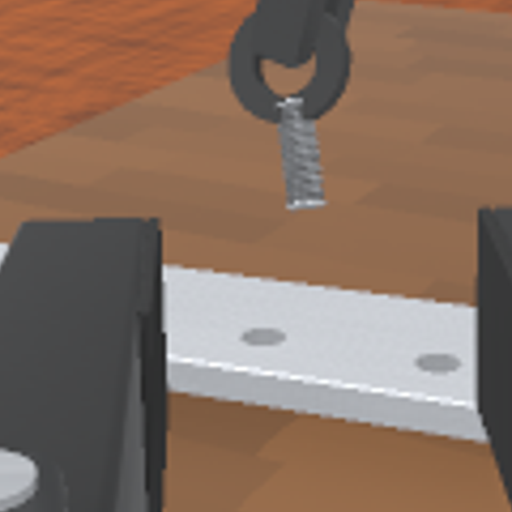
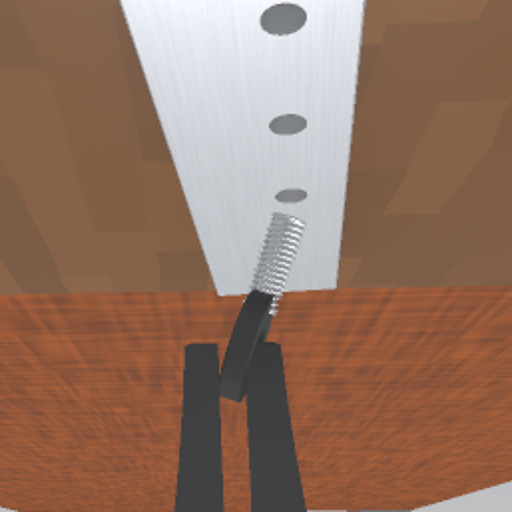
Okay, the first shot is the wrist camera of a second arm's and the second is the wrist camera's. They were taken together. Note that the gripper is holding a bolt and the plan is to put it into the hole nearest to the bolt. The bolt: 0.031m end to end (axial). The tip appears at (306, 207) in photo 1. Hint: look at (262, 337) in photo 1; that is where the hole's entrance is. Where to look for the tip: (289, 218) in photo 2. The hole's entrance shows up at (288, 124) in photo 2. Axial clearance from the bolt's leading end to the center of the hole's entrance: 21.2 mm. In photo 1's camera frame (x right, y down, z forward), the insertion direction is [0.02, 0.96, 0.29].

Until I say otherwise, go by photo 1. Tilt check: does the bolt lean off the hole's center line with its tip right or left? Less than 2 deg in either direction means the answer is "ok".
Right
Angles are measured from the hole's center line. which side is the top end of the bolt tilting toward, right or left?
left
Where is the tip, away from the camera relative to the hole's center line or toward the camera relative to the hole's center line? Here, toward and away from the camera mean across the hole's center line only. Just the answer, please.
Toward
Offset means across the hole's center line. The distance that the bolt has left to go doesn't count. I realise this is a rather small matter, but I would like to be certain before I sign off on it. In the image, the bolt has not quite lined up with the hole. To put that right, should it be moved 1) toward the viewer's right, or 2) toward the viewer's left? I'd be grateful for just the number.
2
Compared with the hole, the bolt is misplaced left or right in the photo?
Right
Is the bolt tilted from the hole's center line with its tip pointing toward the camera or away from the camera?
Toward
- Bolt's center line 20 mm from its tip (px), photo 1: (290, 72)
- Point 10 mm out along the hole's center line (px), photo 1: (261, 274)
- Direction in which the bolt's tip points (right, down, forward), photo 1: [0.11, 0.98, -0.15]
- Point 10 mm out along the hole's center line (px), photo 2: (290, 176)
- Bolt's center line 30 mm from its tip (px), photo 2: (230, 395)
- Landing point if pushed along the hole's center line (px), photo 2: (283, 102)
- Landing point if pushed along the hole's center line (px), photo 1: (308, 341)
